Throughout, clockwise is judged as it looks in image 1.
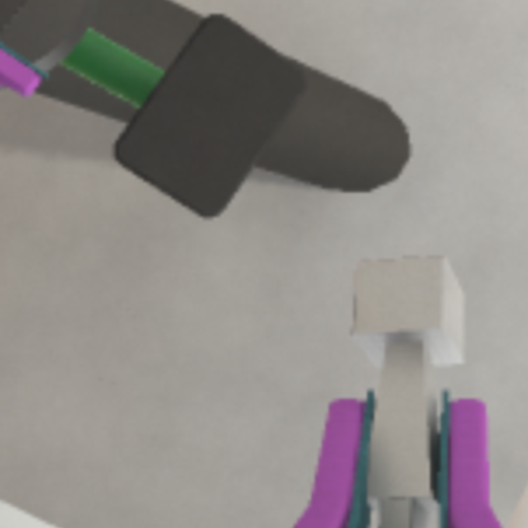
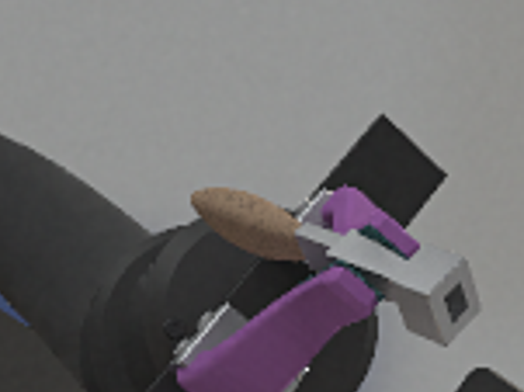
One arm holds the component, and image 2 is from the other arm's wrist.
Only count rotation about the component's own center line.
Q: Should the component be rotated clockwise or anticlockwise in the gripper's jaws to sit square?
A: clockwise
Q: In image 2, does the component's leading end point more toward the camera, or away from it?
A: toward
